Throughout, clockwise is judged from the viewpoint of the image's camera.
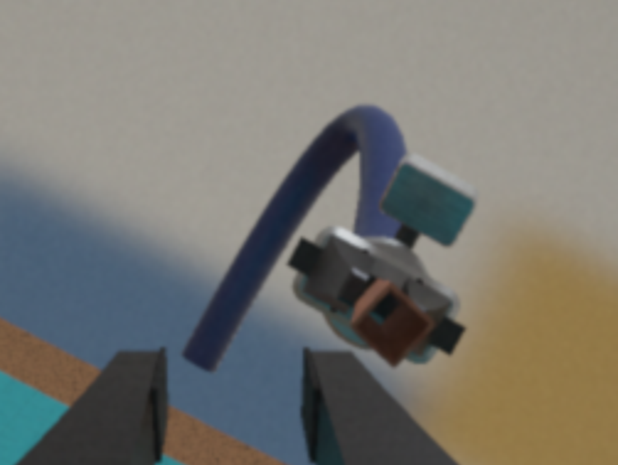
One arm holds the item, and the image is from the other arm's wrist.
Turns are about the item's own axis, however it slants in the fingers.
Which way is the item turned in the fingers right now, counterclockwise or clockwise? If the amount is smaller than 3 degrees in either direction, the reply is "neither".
clockwise
